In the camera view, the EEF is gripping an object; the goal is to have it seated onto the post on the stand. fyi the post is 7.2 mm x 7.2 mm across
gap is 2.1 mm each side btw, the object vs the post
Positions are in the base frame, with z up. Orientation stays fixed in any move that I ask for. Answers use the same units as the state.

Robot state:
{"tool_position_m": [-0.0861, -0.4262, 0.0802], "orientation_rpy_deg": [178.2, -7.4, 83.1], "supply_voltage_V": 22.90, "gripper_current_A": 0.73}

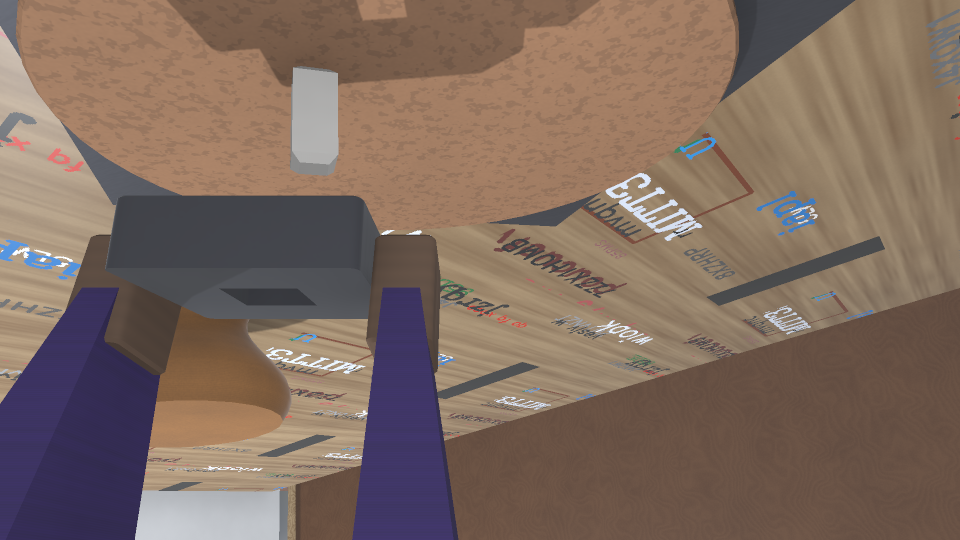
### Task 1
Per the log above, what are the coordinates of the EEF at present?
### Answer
[-0.0861, -0.4262, 0.0802]

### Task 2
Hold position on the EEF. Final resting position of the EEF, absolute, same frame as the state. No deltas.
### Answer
[-0.0861, -0.4262, 0.0802]
